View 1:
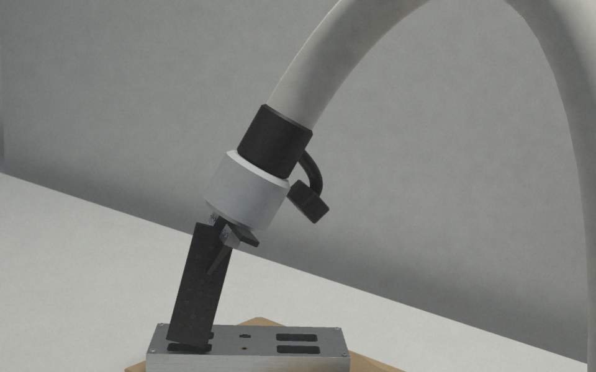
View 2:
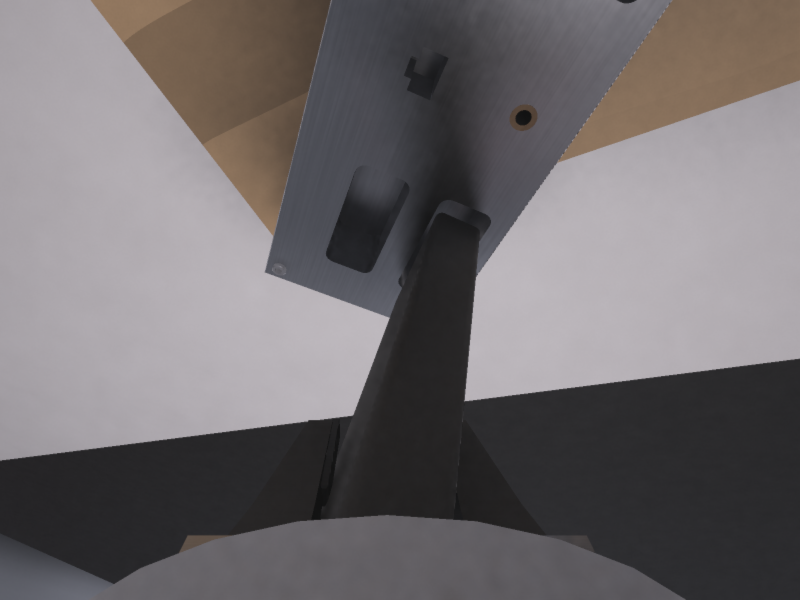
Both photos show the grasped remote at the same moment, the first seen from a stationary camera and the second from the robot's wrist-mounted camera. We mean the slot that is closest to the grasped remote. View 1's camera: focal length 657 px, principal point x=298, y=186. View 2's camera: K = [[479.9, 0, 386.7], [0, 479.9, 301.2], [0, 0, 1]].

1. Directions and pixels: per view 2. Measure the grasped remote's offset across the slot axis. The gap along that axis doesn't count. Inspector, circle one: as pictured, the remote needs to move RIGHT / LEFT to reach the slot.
Right

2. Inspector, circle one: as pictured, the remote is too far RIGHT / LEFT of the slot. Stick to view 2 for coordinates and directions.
Left

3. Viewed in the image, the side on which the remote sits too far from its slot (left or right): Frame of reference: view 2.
Left

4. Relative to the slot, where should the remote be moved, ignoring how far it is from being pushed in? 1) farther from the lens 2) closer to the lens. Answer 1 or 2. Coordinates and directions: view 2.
2

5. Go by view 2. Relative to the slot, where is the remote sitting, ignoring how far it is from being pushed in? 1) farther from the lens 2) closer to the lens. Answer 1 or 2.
1

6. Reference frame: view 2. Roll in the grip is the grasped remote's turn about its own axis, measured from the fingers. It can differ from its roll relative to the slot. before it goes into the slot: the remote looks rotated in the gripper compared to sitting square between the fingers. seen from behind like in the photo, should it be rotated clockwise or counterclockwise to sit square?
counterclockwise

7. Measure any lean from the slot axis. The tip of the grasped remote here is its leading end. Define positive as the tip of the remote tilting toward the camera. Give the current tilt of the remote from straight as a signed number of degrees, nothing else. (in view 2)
-15

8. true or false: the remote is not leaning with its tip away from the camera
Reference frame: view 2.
false

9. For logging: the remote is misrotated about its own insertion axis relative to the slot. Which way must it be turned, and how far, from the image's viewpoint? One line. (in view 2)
clockwise 2 degrees

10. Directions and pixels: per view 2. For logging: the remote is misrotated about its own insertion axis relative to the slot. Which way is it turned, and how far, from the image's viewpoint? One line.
counterclockwise 2 degrees

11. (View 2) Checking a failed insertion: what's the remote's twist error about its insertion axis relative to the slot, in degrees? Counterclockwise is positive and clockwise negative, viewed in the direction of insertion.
2°

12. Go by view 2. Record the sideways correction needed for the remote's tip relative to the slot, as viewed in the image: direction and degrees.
Left, 3°
